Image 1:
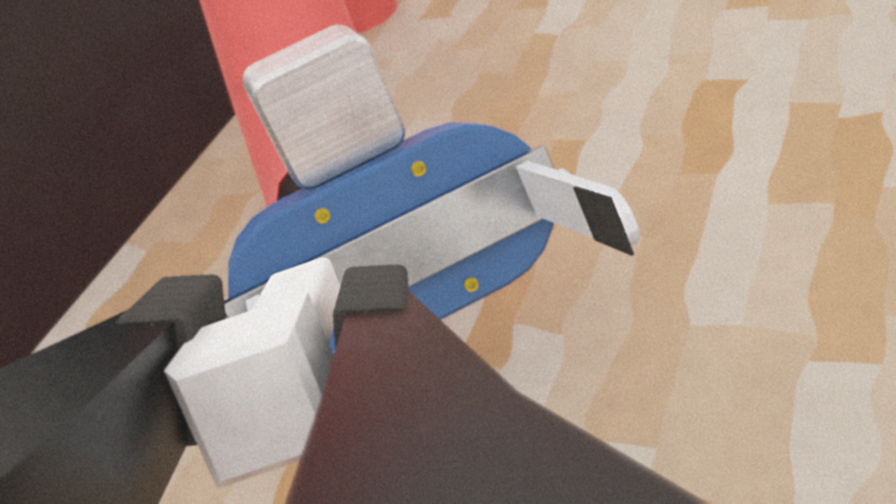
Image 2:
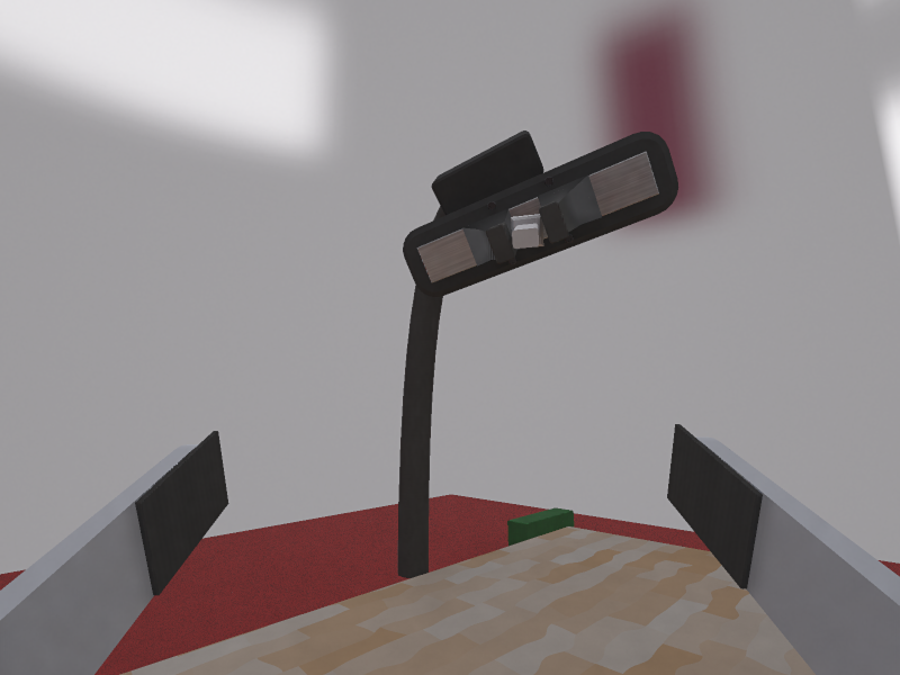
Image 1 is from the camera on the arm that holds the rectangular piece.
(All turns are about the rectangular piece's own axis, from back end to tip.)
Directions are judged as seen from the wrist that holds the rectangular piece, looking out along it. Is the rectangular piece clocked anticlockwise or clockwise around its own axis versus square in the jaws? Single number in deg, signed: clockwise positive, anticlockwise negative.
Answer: -16
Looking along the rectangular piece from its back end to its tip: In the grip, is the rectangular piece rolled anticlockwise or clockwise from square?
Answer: Anticlockwise
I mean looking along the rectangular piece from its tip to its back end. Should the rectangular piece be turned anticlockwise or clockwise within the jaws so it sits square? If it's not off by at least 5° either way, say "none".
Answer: Anticlockwise
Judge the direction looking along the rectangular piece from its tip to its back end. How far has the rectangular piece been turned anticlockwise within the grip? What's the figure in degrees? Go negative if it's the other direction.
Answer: -16
